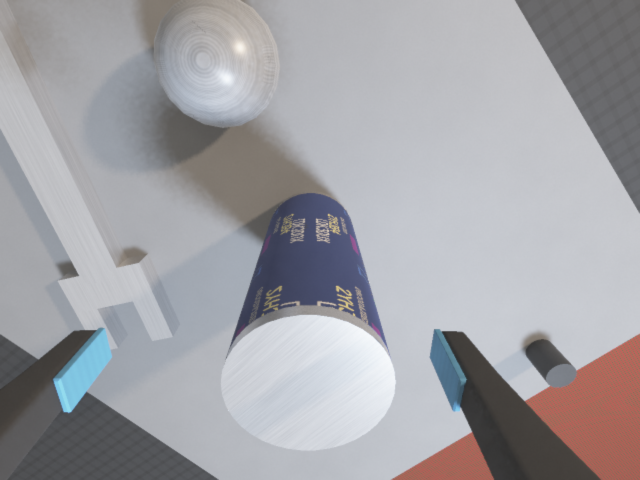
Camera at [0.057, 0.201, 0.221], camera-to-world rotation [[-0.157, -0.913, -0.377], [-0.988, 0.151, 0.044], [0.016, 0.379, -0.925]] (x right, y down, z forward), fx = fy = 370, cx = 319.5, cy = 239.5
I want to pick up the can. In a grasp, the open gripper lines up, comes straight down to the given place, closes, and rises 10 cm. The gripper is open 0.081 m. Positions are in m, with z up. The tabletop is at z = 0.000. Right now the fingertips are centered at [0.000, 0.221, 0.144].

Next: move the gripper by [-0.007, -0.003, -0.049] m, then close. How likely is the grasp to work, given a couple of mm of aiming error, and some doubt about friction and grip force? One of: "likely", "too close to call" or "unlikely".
too close to call

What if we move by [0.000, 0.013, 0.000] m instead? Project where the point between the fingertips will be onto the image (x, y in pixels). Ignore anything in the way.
[222, 349]

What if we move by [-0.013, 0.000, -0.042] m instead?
[291, 298]
